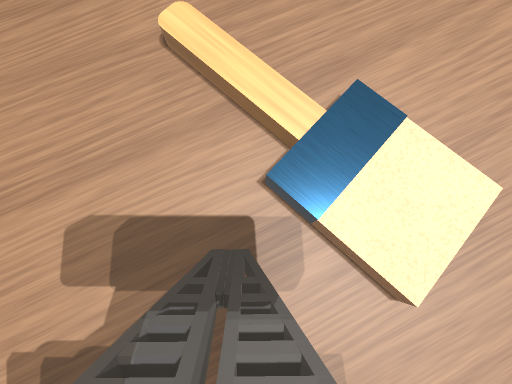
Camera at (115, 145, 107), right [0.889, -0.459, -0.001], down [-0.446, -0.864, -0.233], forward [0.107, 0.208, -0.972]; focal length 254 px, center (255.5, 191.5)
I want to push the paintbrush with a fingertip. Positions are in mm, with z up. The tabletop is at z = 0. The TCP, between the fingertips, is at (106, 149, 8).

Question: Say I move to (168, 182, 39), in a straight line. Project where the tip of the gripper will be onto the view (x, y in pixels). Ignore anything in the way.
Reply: (351, 65)

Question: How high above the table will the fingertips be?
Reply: 39 mm

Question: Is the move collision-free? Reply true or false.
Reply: true

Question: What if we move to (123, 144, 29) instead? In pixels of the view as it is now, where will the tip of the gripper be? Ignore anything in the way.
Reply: (280, 245)
